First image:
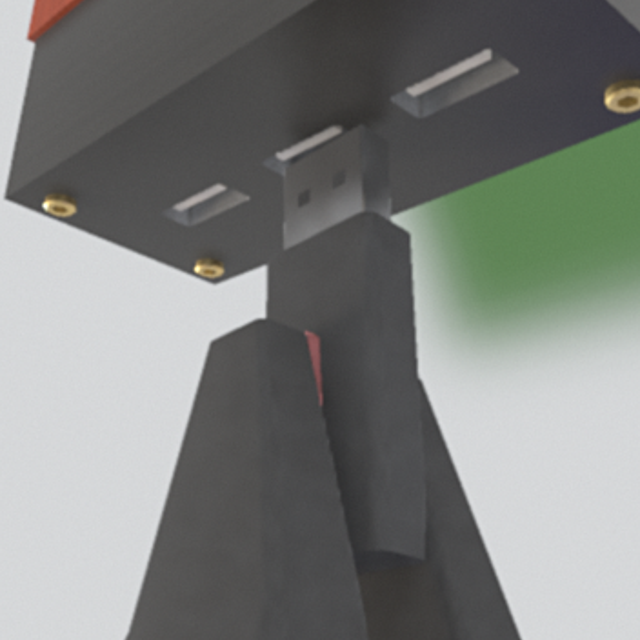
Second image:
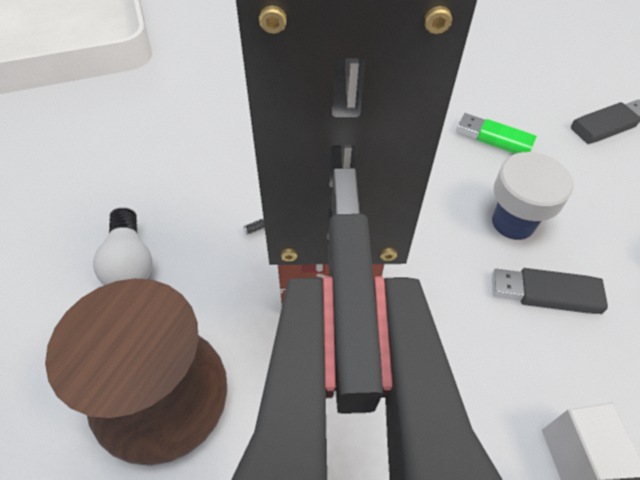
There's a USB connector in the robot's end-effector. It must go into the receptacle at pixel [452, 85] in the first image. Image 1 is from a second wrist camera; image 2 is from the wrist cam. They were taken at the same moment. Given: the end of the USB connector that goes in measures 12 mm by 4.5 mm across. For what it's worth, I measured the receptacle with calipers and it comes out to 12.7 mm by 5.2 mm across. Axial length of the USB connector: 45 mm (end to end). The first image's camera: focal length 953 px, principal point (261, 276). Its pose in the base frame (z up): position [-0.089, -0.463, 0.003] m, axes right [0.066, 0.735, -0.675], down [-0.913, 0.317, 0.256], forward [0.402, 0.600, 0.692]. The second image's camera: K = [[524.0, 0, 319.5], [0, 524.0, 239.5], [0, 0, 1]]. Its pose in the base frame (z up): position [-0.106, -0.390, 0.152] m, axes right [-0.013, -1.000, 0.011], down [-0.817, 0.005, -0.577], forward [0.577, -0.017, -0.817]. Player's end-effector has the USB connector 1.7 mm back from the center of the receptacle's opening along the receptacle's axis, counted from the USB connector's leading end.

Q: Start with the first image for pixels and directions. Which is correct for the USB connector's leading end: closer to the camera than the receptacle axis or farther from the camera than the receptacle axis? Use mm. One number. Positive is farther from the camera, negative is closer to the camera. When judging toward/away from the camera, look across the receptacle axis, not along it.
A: 10.4
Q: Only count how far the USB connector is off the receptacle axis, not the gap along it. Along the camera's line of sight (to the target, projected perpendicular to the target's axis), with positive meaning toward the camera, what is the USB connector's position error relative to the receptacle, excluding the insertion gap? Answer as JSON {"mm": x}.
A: {"mm": -10.4}
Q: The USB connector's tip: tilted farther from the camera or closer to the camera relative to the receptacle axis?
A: farther
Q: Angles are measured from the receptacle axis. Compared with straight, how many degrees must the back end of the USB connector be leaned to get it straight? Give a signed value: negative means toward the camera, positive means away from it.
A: +4°
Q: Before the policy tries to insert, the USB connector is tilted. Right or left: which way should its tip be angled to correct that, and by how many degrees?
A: Right, 3 degrees
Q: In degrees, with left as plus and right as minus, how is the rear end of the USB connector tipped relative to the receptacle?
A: -3°
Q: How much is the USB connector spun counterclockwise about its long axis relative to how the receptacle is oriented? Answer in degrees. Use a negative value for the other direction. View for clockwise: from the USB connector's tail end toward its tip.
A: 0
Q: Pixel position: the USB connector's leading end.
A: (335, 154)
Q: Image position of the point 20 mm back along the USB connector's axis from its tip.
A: (337, 313)
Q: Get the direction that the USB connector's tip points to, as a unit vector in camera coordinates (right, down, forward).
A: [0.02, -0.88, 0.48]
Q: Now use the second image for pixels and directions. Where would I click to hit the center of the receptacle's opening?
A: (338, 224)
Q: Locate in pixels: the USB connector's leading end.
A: (343, 185)
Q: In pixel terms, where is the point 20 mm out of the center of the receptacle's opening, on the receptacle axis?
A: (342, 298)
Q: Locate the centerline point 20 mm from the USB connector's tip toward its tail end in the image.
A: (349, 269)
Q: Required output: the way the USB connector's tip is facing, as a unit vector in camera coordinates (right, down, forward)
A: [-0.04, -0.86, 0.50]
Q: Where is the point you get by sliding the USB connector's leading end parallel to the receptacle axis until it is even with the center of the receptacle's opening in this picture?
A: (342, 179)
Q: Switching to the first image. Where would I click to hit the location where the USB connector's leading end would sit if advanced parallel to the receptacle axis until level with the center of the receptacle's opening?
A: (335, 141)
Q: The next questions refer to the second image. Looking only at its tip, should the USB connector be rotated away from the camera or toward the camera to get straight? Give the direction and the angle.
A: Away from the camera, 5°
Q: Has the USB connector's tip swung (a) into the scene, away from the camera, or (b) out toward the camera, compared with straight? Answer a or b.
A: b
